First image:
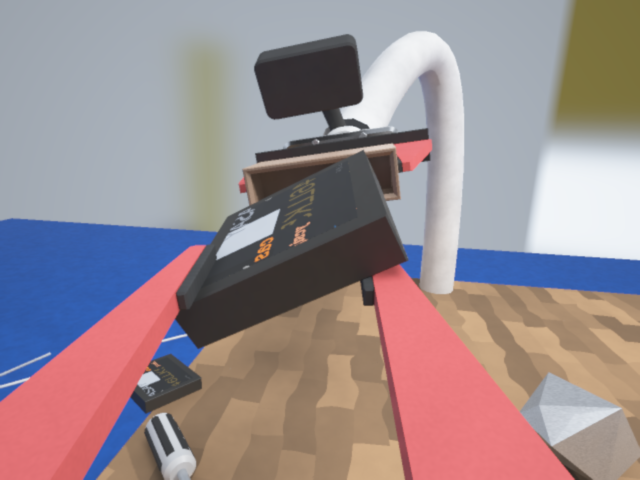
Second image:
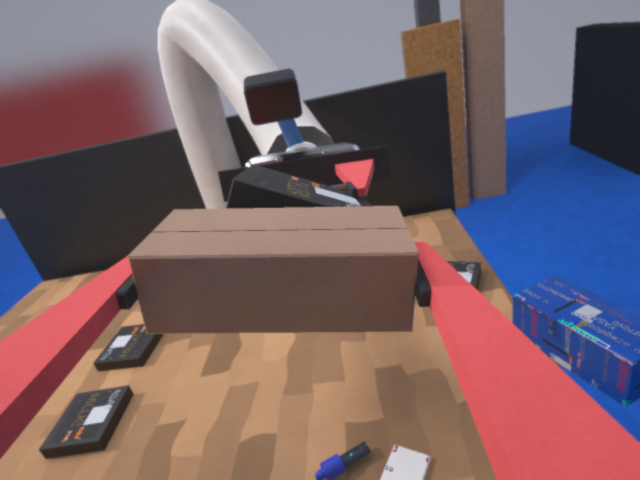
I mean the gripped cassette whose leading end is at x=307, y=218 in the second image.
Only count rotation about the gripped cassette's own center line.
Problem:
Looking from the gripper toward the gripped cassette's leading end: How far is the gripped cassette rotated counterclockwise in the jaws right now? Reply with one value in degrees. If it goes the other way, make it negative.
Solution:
25
